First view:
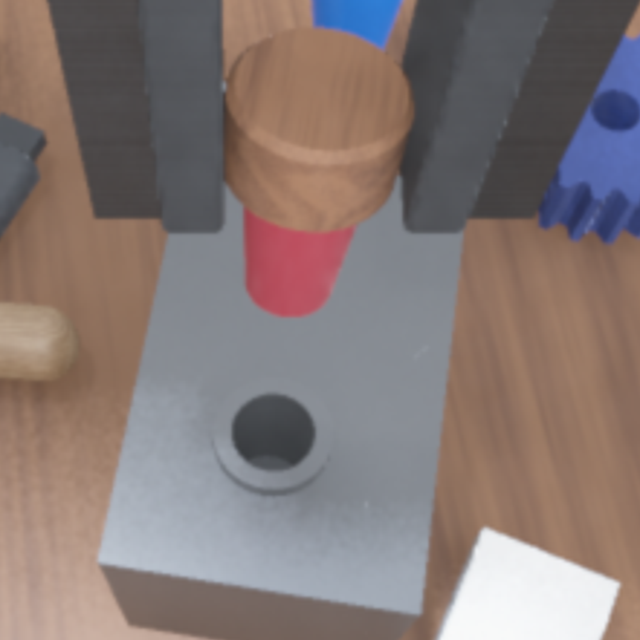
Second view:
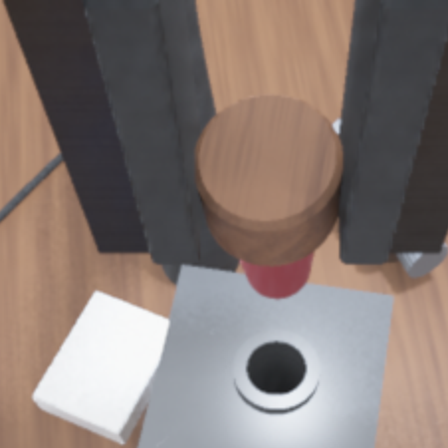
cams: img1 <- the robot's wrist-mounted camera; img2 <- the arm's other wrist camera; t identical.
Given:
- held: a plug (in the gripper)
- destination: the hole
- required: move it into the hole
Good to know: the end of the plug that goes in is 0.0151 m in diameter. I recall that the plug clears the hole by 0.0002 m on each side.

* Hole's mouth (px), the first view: (273, 432)
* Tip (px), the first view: (288, 282)
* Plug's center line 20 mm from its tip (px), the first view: (306, 175)
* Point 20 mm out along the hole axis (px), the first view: (278, 385)
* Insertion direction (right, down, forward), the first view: [0.00, 0.30, 0.95]
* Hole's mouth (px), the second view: (276, 368)
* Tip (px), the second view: (278, 268)
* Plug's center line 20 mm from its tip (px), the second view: (272, 208)
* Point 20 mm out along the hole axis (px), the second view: (277, 327)
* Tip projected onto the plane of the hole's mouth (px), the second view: (275, 379)
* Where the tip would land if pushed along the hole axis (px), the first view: (273, 415)
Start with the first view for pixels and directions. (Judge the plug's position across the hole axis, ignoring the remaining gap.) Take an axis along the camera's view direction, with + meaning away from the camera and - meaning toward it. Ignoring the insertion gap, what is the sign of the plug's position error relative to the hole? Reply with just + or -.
+
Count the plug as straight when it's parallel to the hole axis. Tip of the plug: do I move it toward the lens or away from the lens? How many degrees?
Away from the lens, 9°
